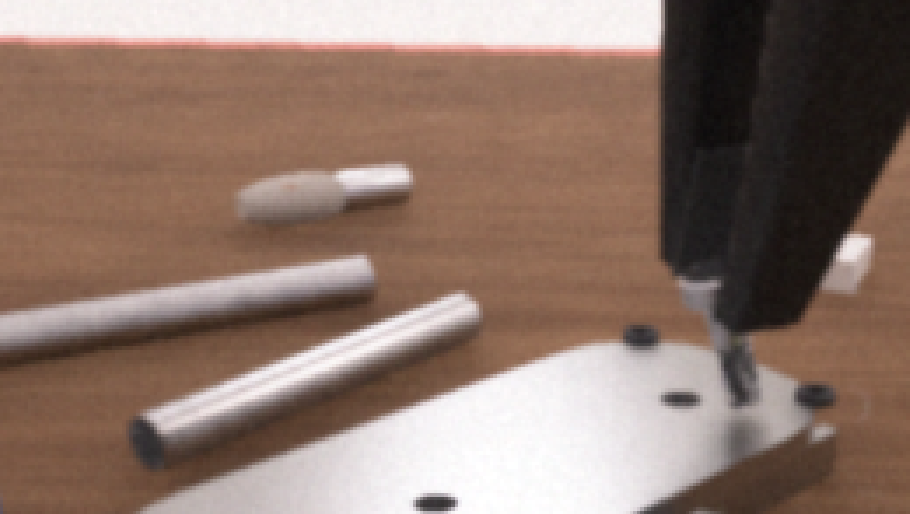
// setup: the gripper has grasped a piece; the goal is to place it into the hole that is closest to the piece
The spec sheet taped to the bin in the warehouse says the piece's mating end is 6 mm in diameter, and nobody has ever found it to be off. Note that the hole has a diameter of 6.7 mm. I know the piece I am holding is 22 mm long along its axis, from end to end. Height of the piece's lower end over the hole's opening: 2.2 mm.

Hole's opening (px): [680, 399]
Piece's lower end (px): [745, 401]
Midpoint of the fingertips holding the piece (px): [727, 293]
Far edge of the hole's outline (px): [681, 391]
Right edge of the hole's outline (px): [701, 400]
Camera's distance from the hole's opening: 24.4 cm
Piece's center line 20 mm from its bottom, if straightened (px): [752, 277]
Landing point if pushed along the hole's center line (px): [744, 414]
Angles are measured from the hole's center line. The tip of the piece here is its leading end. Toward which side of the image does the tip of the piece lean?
Right
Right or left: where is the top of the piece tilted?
left
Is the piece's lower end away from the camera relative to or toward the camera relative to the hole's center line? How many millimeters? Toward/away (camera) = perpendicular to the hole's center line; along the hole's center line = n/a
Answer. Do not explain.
Toward, 5 mm
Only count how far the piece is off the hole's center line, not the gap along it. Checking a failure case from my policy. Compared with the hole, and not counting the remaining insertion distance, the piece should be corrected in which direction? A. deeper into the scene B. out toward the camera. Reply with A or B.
A
